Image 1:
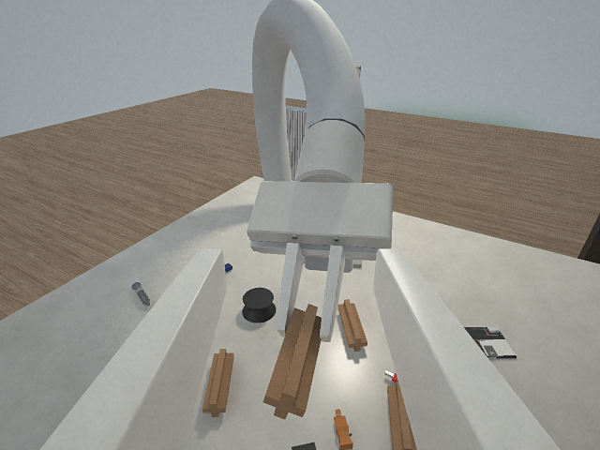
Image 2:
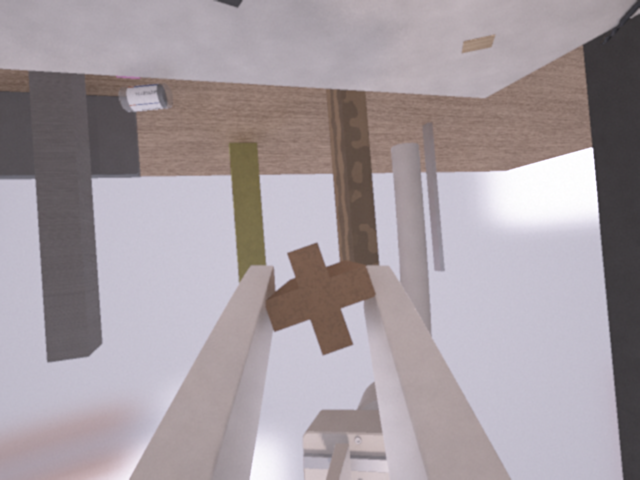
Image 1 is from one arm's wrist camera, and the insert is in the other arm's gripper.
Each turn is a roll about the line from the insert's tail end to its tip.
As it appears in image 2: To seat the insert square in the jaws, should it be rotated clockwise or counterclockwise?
clockwise
